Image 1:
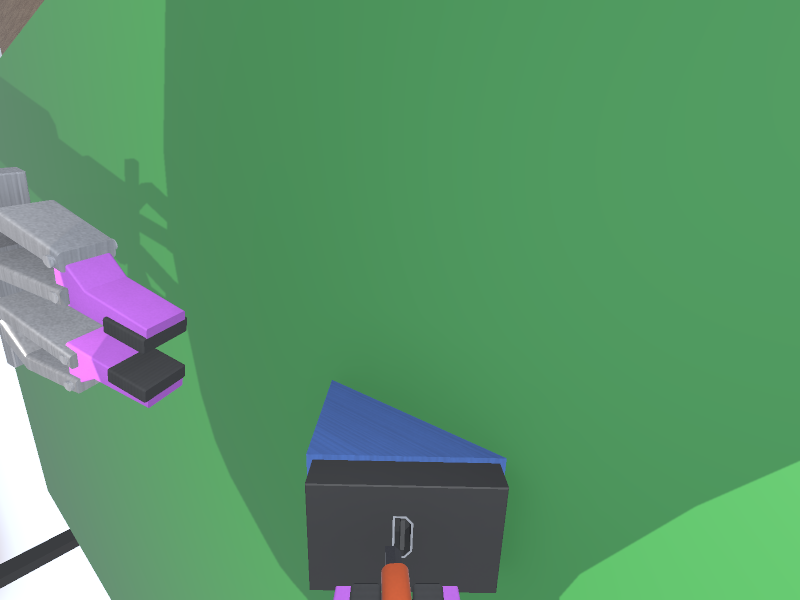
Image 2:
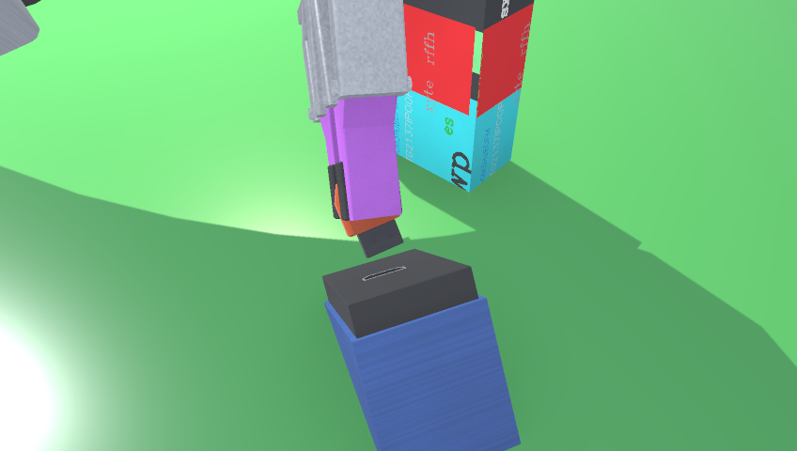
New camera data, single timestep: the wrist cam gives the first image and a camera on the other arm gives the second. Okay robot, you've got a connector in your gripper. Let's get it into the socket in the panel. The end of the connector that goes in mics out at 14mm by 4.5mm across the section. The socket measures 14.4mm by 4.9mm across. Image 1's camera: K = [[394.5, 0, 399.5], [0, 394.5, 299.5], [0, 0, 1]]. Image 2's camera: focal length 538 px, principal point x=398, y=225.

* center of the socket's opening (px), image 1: x=402, y=537
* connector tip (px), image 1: x=393, y=567
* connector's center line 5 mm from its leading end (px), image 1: x=394, y=582
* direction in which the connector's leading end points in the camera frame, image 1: [-0.07, -0.15, 0.99]
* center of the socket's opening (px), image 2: x=383, y=273
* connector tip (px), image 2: x=384, y=250
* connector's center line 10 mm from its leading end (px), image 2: x=373, y=223
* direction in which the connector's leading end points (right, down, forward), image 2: [0.37, 0.92, 0.09]
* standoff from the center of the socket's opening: 8 mm
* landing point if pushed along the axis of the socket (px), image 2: x=390, y=272
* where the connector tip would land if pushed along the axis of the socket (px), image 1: x=393, y=542
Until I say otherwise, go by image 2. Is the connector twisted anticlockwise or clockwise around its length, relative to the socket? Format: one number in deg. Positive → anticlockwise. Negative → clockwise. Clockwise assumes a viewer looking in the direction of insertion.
2
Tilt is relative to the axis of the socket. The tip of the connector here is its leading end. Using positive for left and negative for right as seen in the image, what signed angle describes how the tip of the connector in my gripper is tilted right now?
-8°
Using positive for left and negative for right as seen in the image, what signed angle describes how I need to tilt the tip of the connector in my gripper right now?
8°
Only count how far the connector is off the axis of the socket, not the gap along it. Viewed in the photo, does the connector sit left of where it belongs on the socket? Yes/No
No
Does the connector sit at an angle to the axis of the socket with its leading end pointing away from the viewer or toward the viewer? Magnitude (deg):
toward, 2 degrees
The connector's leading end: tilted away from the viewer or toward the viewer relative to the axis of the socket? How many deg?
toward, 2 degrees
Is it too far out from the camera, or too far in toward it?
Too far in toward the camera, 2 mm.
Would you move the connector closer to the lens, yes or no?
No
